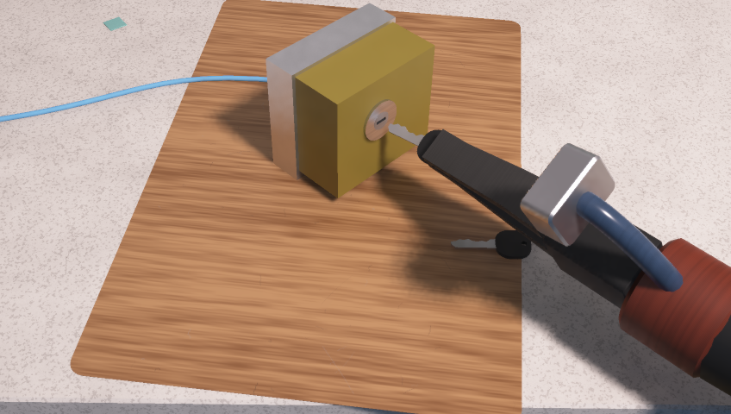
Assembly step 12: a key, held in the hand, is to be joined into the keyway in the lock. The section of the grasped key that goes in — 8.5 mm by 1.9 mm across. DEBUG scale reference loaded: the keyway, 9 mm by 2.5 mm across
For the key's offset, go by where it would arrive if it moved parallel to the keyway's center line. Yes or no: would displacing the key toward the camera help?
Yes
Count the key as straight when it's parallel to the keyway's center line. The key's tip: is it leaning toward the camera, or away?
away
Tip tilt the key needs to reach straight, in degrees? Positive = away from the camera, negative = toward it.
-6.0°
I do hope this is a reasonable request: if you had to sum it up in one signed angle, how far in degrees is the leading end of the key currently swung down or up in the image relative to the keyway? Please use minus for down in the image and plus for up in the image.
-5.3°
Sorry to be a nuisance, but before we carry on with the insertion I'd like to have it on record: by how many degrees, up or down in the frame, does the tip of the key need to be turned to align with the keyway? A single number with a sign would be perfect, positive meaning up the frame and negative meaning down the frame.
+5.3°
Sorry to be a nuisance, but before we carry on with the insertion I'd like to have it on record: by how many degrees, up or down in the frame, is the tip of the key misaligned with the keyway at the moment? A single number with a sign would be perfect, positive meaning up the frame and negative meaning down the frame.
-5.3°
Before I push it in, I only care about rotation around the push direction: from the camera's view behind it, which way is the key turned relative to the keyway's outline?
Counterclockwise
